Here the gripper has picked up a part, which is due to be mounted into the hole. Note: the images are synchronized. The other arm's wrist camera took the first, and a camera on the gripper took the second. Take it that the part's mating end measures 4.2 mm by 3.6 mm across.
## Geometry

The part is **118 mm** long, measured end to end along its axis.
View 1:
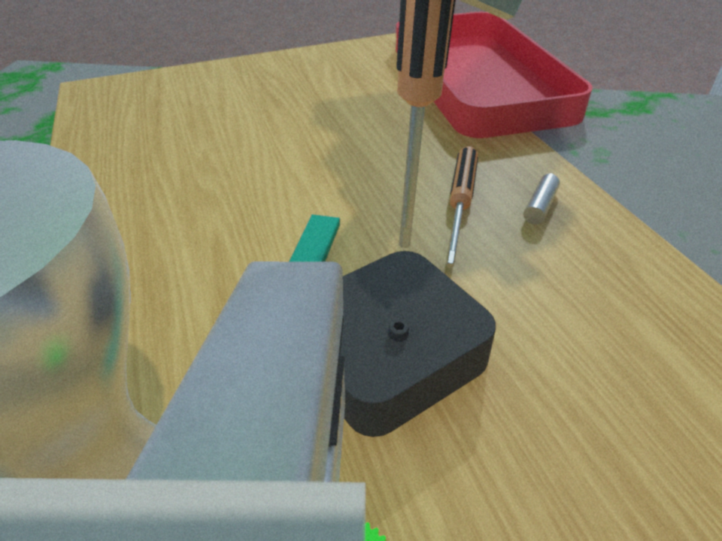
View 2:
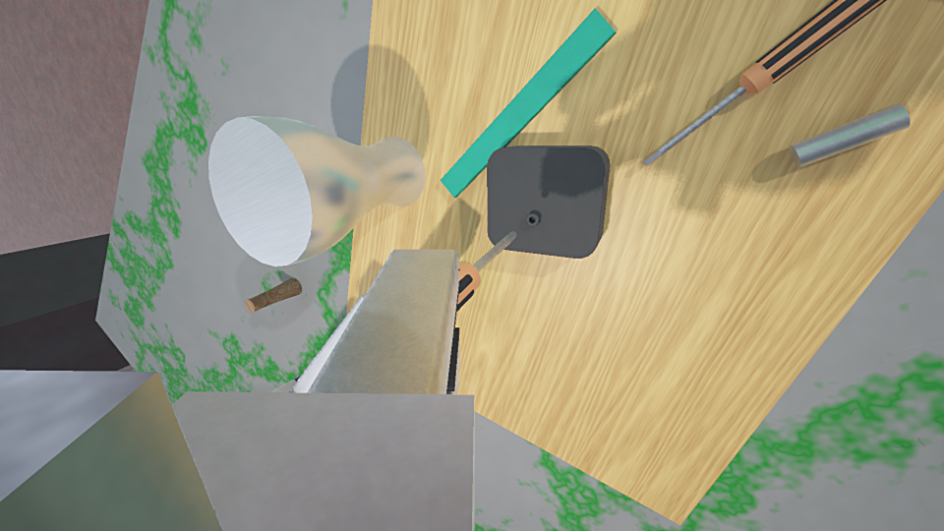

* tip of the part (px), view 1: (404, 245)
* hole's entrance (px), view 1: (399, 325)
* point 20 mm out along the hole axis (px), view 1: (400, 291)
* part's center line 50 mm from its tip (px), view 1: (416, 120)
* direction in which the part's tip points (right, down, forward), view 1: [-0.01, 0.71, 0.70]
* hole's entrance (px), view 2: (532, 220)
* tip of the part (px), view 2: (513, 234)
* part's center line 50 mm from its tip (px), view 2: (475, 269)
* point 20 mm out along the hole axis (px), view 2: (522, 227)
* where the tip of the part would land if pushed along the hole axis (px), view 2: (535, 218)
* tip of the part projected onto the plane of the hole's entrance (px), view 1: (401, 321)

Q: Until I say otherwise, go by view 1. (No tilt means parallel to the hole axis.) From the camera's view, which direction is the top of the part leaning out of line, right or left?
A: Right

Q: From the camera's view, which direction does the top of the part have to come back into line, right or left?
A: Left

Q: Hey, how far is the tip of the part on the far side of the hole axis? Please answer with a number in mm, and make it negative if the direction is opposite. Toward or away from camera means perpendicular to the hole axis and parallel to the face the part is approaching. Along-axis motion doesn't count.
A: +2.3

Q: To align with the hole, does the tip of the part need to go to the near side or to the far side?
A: near side

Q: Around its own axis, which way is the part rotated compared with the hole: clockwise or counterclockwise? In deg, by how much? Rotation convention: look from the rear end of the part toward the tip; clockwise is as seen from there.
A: Can't tell exactly from this view: probably between 9.0 deg clockwise and 22.0 deg counterclockwise. A closer look or another angle would help.

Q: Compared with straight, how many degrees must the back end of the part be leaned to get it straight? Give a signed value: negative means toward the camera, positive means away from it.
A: +1.7°

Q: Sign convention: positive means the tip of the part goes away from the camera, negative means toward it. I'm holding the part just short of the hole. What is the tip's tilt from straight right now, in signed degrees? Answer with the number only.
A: 1.7

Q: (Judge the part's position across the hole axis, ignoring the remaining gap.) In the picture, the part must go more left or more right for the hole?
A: More left

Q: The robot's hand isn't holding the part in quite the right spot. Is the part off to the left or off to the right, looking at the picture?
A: It's off to the right.
